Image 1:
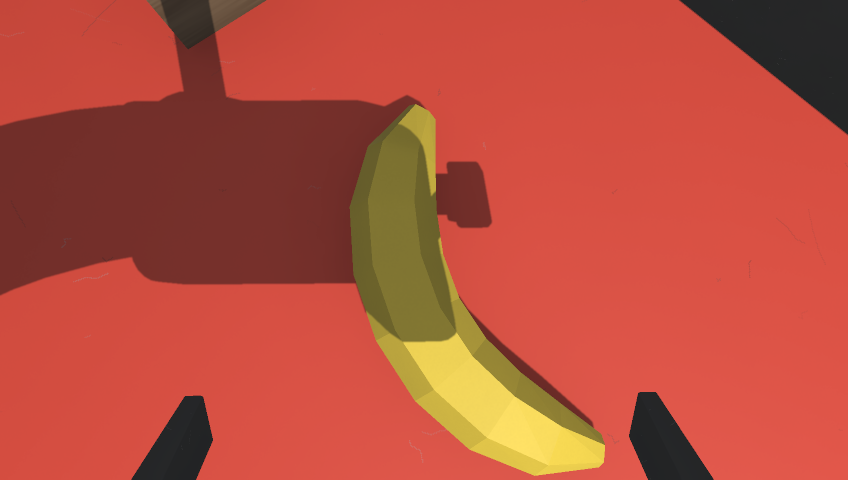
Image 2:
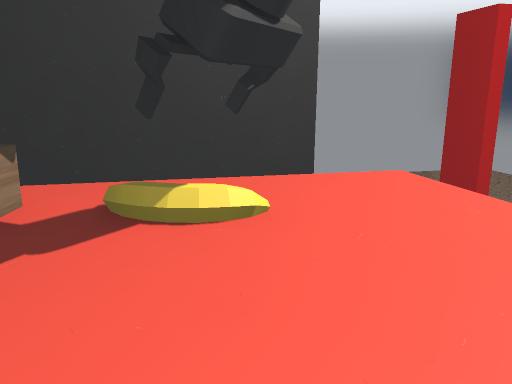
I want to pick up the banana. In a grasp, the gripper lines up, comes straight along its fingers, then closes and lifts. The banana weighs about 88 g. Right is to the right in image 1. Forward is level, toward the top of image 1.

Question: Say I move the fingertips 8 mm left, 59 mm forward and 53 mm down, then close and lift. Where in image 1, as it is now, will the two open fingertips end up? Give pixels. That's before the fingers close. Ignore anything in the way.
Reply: [252, 210] and [539, 208]

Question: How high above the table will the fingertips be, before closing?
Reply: 37 mm

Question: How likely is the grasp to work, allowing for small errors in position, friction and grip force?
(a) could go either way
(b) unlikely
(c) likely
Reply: b

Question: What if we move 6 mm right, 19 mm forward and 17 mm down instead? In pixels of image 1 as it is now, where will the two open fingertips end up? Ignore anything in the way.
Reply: [260, 332] and [628, 329]

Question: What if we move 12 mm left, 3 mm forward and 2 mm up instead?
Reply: [152, 408] and [584, 404]
